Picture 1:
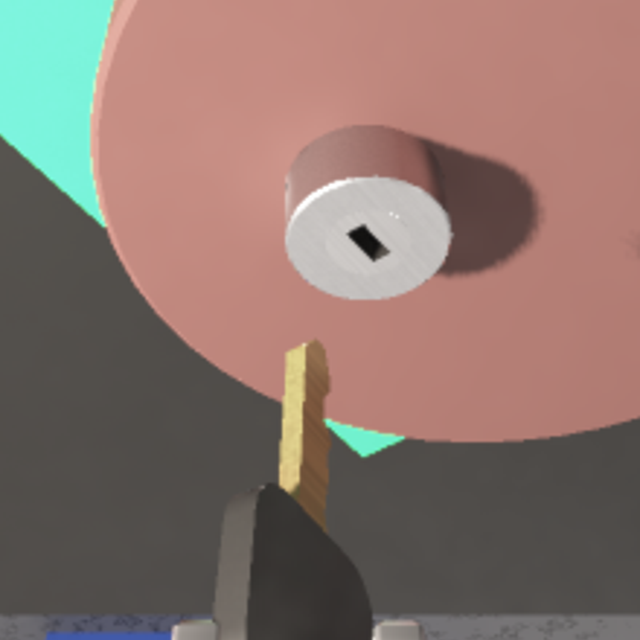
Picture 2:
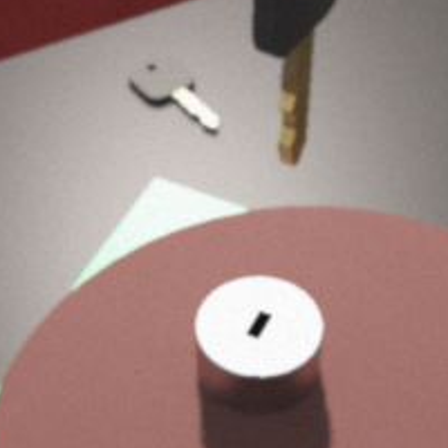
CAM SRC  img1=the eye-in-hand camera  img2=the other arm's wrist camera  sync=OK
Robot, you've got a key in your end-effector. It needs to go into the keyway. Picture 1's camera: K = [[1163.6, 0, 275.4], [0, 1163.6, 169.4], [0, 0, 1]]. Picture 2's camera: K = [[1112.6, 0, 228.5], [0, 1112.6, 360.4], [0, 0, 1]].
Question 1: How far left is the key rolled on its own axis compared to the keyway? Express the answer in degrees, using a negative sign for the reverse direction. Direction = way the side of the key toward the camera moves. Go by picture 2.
+5
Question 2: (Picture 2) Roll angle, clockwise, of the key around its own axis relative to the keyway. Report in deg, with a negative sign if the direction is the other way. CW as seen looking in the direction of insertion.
+5
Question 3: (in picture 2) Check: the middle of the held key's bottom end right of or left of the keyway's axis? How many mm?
Right, 4 mm
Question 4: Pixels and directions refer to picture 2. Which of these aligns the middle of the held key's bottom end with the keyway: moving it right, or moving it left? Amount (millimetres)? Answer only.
Left, 4 mm
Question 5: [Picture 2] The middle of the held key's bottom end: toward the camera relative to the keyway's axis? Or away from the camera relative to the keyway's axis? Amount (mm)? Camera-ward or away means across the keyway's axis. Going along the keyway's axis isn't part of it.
Away, 13 mm
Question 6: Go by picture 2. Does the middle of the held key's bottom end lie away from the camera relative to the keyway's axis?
Yes
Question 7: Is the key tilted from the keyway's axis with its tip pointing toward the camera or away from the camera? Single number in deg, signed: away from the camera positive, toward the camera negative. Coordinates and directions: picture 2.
-3
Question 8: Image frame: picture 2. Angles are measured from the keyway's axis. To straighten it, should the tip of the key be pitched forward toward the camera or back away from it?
The tip should be pitched back away from the camera.
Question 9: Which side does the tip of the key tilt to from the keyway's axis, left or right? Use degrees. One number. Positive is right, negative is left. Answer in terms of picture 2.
0
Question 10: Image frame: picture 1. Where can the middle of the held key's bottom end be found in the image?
(311, 347)
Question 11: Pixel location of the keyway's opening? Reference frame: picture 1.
(368, 243)
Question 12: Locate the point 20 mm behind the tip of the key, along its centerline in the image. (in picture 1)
(305, 482)
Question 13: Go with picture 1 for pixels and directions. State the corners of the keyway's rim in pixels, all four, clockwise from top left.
(345, 233), (363, 223), (391, 252), (373, 262)
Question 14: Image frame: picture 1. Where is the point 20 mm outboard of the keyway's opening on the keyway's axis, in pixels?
(376, 344)
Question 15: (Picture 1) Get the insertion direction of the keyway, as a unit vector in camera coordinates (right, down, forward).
[0.01, -0.62, 0.78]
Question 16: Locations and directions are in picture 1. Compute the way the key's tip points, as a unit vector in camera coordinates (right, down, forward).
[0.05, -0.60, 0.80]
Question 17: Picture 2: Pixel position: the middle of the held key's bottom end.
(290, 161)
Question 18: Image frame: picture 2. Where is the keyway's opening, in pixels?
(259, 324)
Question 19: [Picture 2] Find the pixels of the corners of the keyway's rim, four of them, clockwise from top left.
(259, 309), (274, 314), (258, 340), (243, 335)
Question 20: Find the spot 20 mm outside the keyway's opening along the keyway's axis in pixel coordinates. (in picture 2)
(261, 253)
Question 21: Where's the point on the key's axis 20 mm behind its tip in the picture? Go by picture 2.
(296, 64)
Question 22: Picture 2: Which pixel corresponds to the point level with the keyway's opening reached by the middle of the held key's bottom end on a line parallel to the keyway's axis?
(283, 275)
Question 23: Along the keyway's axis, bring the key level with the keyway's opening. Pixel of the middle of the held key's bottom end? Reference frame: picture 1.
(308, 189)
